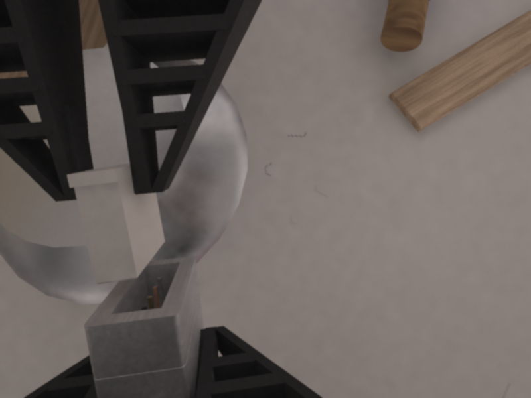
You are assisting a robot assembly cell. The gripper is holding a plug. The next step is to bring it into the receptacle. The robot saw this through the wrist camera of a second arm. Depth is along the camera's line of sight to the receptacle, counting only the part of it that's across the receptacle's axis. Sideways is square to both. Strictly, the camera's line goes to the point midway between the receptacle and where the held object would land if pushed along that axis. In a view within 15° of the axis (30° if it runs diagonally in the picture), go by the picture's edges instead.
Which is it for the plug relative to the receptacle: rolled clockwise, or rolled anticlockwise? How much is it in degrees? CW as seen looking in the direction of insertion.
Clockwise, 2.5°

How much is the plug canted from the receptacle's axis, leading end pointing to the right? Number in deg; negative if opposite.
+2.5

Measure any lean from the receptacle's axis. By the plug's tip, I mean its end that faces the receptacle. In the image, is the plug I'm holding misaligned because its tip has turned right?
Yes

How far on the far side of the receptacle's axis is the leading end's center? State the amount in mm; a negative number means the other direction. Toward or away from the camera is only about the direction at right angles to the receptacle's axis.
+5.3

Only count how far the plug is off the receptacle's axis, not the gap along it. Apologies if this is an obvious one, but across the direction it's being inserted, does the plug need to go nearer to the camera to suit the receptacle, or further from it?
nearer

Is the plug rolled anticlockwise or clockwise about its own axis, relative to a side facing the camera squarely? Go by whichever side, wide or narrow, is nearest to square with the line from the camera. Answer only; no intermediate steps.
Clockwise

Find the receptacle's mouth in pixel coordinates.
(151, 283)

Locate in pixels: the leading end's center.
(135, 260)

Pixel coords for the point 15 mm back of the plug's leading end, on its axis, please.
(120, 183)

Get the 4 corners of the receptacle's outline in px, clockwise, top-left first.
(144, 266), (180, 262), (161, 307), (110, 314)

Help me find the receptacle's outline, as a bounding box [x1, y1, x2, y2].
[110, 262, 180, 314]

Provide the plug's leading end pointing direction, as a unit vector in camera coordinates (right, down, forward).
[0.12, 0.98, 0.18]

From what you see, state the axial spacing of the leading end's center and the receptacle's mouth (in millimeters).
3.3 mm

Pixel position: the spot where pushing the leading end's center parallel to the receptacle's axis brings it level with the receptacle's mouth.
(138, 276)

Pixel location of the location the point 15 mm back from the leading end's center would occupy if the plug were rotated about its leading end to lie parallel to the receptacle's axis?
(124, 183)
